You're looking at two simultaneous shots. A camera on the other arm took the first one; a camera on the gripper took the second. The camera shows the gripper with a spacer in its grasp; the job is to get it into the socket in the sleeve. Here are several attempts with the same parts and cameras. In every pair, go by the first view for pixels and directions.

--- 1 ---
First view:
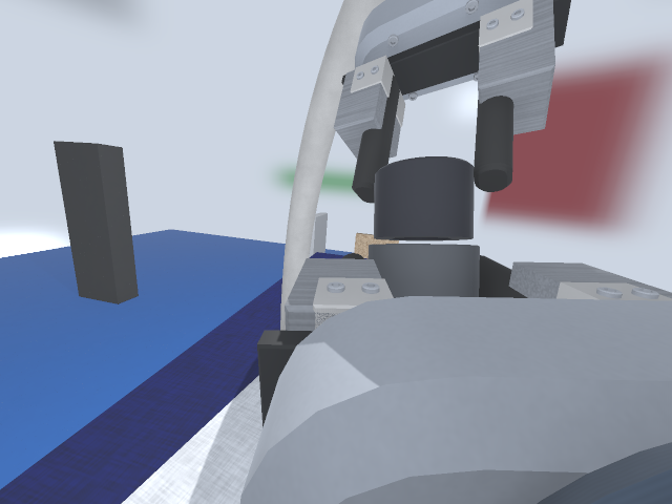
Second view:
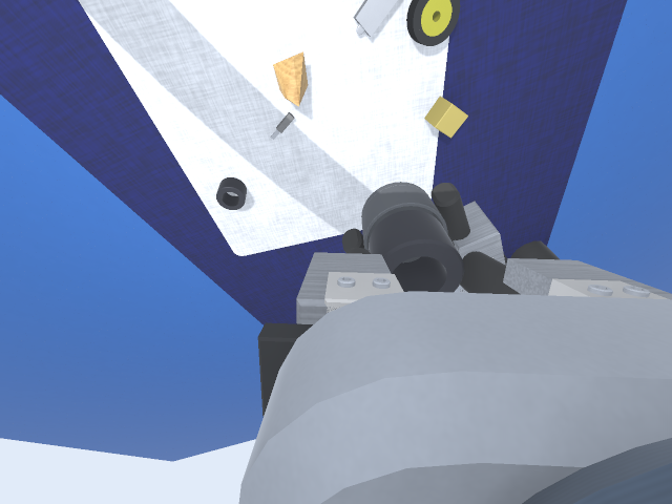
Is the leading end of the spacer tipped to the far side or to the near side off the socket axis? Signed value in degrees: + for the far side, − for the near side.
0
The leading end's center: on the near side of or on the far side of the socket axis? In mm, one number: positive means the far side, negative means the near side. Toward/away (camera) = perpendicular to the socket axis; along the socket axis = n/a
-0.1
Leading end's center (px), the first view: (420, 238)
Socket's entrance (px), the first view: (420, 245)

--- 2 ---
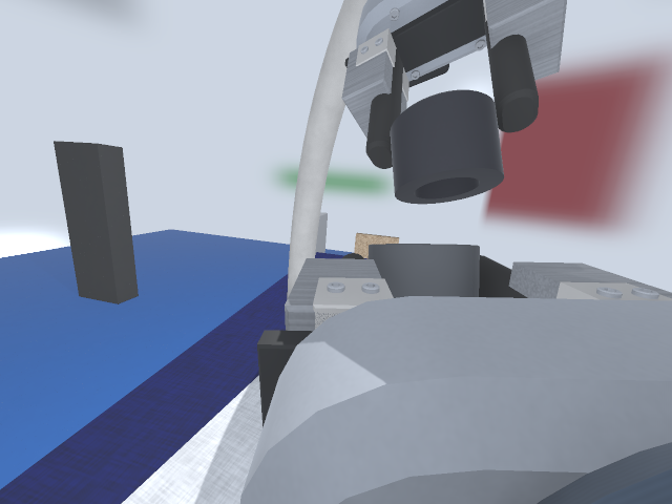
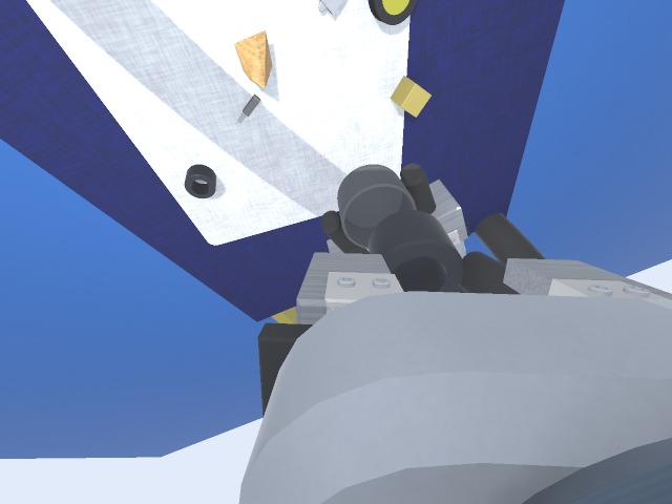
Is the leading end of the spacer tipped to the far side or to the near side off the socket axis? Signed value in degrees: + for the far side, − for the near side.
-5
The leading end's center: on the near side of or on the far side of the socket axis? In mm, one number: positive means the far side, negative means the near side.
-4.3
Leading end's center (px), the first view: (445, 189)
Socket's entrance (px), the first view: (420, 245)
